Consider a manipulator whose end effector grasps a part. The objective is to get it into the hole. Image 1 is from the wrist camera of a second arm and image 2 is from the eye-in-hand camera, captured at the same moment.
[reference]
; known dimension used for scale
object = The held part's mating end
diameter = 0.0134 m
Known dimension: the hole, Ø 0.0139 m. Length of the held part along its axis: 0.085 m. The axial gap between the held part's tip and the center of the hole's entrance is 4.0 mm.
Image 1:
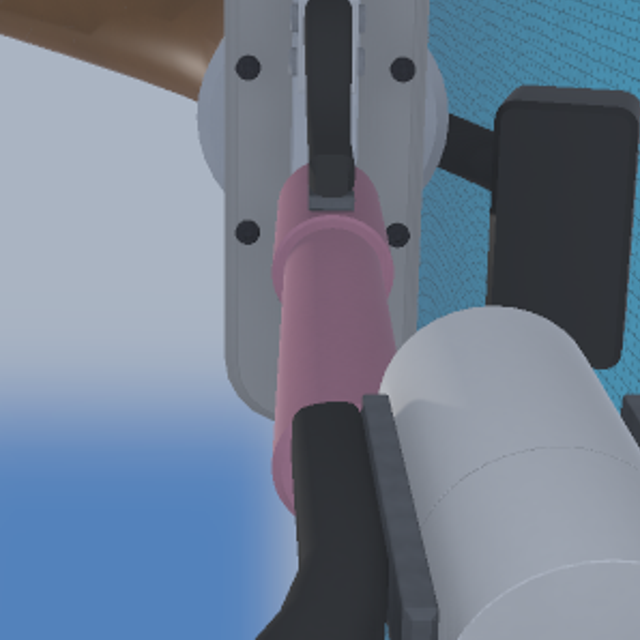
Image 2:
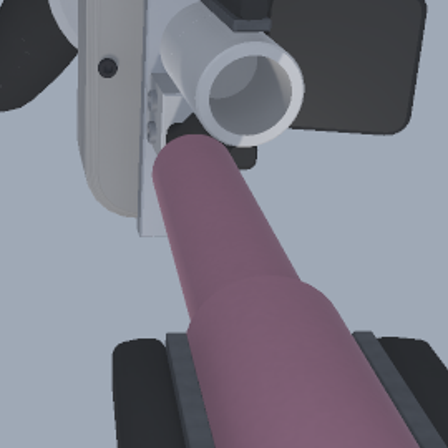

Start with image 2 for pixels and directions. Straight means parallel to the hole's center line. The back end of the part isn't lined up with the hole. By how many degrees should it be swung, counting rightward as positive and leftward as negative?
+4.8°
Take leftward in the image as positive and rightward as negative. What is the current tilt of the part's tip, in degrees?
-4.8°
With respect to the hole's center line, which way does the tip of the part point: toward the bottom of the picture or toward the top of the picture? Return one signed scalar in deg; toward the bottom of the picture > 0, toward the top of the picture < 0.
3.3
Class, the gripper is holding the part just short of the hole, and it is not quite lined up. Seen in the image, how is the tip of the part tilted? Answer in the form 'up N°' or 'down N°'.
down 3.3°
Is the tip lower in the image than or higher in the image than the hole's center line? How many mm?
Lower, 11.3 mm
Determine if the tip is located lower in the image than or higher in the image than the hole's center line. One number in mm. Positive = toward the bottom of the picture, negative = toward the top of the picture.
11.3
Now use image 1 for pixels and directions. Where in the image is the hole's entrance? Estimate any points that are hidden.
(484, 401)
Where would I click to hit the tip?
(344, 475)
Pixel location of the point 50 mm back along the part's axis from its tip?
(333, 281)
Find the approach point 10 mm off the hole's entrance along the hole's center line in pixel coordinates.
(462, 344)
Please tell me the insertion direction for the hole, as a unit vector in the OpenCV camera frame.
[0.00, 0.30, -0.96]
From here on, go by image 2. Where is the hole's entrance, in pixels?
(250, 96)
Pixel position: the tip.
(192, 171)
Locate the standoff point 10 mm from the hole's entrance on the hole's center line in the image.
(269, 116)
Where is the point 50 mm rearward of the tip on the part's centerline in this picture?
(257, 332)
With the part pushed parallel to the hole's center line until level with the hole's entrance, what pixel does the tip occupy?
(187, 161)
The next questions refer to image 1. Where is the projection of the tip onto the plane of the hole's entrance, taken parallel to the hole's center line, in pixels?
(348, 502)
